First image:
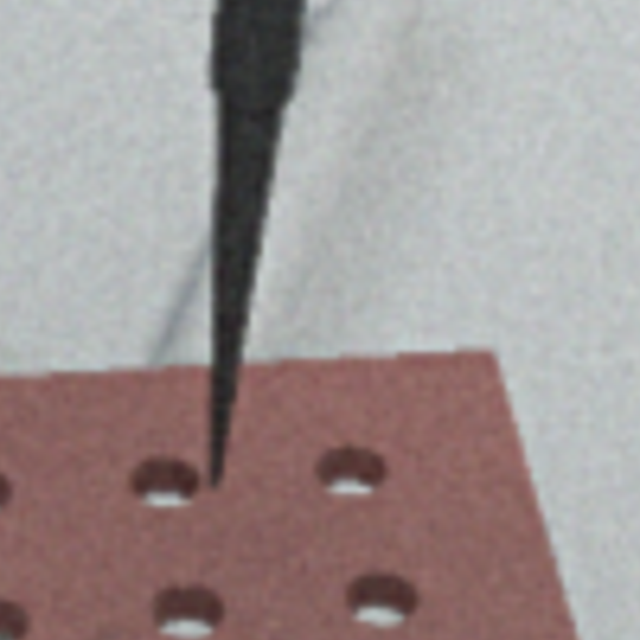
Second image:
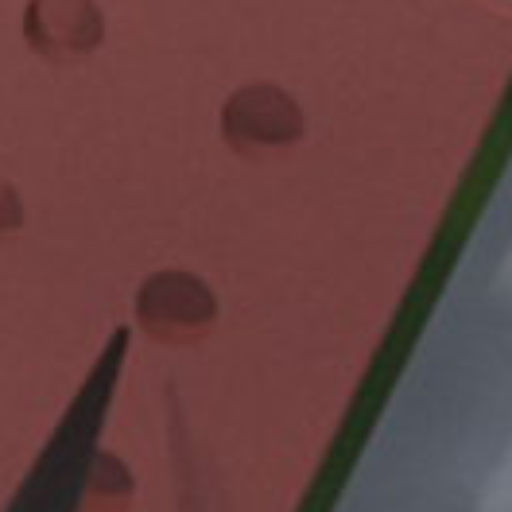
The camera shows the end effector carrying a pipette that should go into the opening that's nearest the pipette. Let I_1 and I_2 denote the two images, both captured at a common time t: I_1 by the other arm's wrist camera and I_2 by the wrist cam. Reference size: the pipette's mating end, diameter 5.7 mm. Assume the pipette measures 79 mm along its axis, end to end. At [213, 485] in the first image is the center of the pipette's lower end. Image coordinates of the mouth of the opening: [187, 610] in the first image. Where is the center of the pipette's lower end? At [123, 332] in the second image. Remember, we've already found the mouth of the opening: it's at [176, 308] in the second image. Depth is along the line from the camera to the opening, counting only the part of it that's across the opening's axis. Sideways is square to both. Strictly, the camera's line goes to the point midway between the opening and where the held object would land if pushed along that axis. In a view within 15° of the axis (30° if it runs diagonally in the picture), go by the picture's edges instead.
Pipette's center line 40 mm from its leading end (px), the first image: [250, 98]
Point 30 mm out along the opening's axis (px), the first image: [194, 341]
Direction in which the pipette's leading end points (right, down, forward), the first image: [-0.10, 0.64, 0.76]
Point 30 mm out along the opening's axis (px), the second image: [87, 502]
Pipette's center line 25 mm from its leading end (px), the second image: [49, 496]
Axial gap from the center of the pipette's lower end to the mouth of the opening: 1.19 cm
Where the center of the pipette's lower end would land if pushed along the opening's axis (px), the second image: [156, 267]
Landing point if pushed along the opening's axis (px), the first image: [210, 586]
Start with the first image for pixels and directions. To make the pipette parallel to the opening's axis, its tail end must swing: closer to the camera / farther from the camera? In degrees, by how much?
Farther, 1°
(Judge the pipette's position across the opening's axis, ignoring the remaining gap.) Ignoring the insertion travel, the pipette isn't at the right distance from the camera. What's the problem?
It's too far from the camera.
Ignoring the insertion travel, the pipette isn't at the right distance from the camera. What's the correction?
Bring it closer to the camera.
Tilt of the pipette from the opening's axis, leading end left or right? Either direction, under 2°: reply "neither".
Left
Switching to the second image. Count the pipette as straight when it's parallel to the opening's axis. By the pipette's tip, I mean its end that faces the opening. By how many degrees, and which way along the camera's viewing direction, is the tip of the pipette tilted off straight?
3° away from the camera
